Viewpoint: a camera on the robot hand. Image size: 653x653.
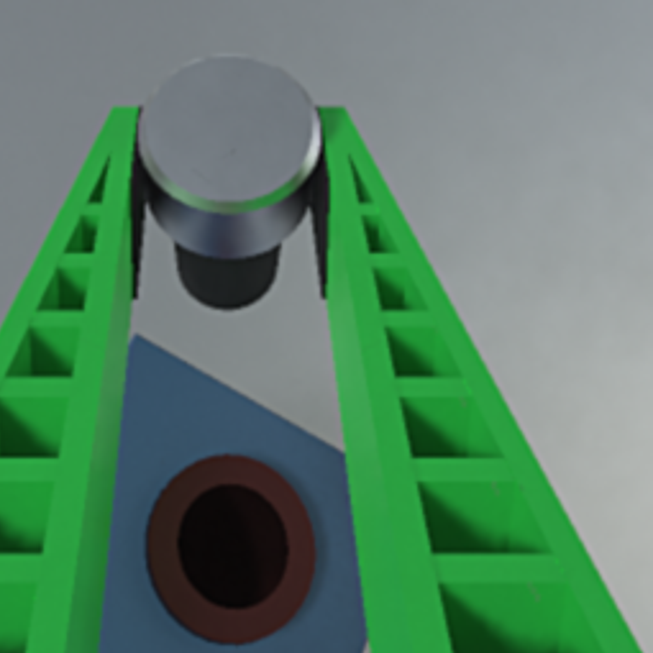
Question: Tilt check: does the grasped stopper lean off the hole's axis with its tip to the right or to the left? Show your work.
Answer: Tip at (227, 262)
30 mm back along its center line: (228, 161)
If it were straight, that would be at (298, 177)
The difference has a component of 66.8 px to the left
At about 7.63 px/mm, that's 66.8 / 7.63 = 8.8 mm
Its rear end leans asin(8.8 / 30) = 17° that way, so its tip points to the right
Final answer: Right
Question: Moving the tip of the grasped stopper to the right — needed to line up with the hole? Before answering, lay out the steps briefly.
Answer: Tip at (227, 262), hole at (233, 545)
Gap along the axis ≈ 12.7 mm
Pushed straight in, it lands at (202, 291)
Its miss has a component of 31.4 px to the left
Scale that way ≈ 6.64 px/mm
Offset = 31.4 / 6.64 = 4.7 mm
Final answer: Yes
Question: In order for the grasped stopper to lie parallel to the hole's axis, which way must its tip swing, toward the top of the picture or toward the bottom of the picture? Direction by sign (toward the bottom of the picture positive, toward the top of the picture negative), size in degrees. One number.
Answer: -3
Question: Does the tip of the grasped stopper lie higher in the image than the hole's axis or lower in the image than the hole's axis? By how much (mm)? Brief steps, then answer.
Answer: Tip at (227, 262), hole at (233, 545)
Gap along the axis ≈ 12.7 mm
Pushed straight in, it lands at (202, 291)
Its miss has a component of 250.0 px toward the top of the picture
Scale that way ≈ 7.07 px/mm
Offset = 250.0 / 7.07 = 35.4 mm
Final answer: 35.4 mm higher
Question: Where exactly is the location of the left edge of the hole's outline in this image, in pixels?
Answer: (177, 541)
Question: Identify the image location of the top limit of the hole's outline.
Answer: (233, 483)
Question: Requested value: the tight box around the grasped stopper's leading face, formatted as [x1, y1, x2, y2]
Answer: [176, 215, 278, 310]
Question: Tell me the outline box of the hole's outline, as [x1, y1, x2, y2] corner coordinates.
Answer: [177, 483, 288, 609]
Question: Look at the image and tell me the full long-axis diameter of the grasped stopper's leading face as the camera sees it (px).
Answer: 102
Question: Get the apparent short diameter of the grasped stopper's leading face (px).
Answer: 95
